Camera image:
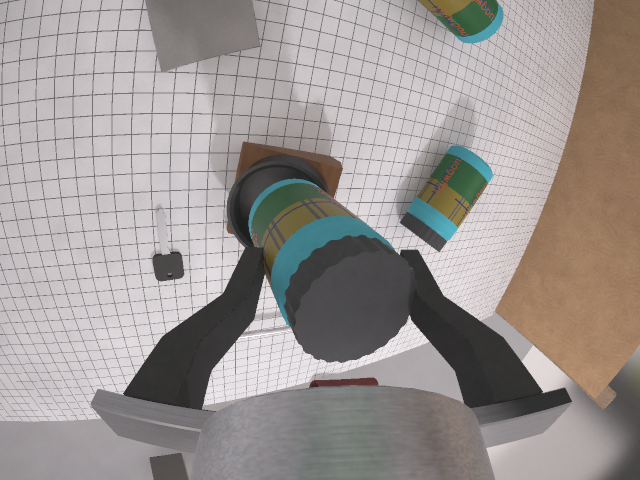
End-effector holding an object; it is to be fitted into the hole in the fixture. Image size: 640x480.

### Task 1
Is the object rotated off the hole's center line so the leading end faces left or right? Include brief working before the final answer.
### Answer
Leading end at [290, 219]
50 mm back along its center line: [322, 261]
If it were straight, that would be at [280, 264]
The difference has a component of 39.7 px right
At about 2.43 px/mm, that's 39.7 / 2.43 = 16.3 mm
Its rear end leans asin(16.3 / 50) = 19° that way, so its leading end points left
Answer: Left
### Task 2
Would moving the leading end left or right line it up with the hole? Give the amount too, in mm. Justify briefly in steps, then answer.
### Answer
Leading end at [290, 219], hole at [278, 213]
Gap along the axis ≈ 8.7 mm
Pushed straight in, it lands at [292, 214]
Its miss has a component of 13.7 px right
Scale that way ≈ 1.74 px/mm
Offset = 13.7 / 1.74 = 7.9 mm
Answer: 7.9 mm left
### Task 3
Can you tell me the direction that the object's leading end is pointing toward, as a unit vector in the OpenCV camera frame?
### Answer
[-0.34, -0.40, 0.85]
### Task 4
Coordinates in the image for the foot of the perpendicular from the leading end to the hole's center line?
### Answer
[276, 219]
